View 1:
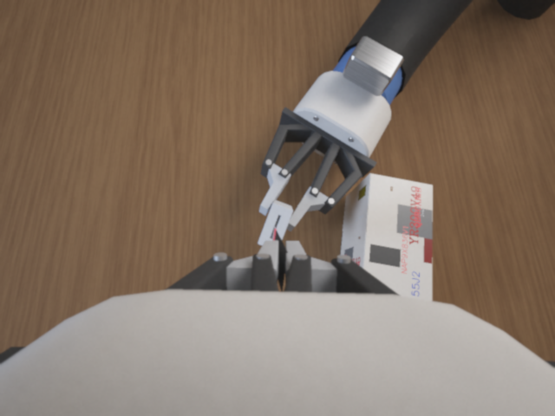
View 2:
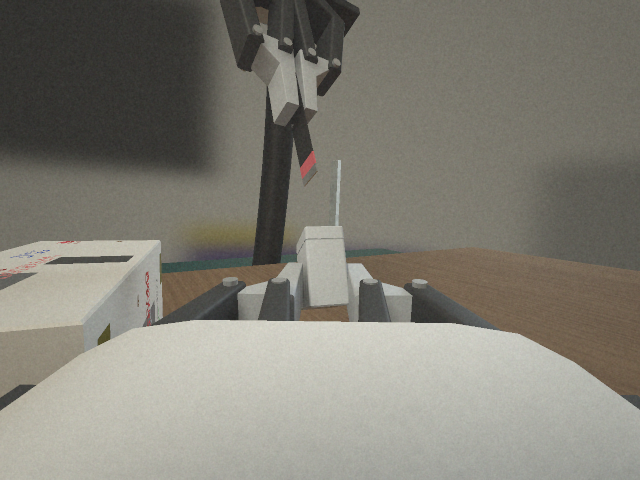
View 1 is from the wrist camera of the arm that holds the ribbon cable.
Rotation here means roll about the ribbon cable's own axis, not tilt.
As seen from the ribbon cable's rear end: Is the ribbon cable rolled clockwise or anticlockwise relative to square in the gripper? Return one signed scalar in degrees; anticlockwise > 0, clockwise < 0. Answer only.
-7
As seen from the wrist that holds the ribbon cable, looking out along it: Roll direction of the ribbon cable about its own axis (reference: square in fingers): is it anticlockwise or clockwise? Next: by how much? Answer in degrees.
Clockwise, 7 degrees
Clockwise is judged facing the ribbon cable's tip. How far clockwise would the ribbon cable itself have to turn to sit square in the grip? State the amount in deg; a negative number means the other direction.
7
